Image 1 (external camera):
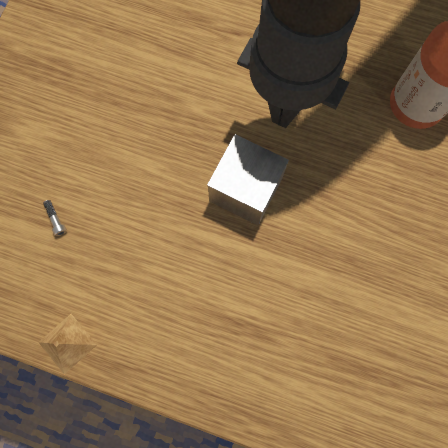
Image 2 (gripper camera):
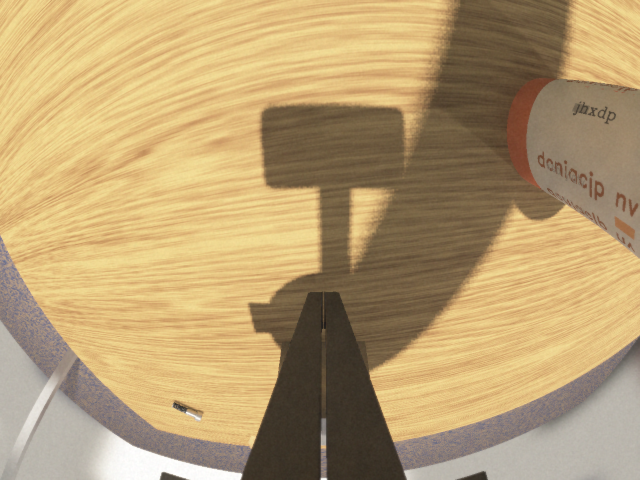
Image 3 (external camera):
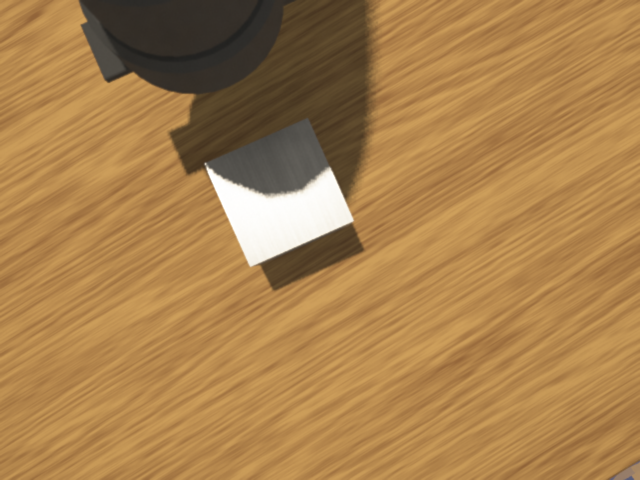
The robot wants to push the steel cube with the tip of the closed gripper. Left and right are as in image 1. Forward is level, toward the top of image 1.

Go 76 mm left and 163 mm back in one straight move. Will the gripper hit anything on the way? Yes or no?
Yes
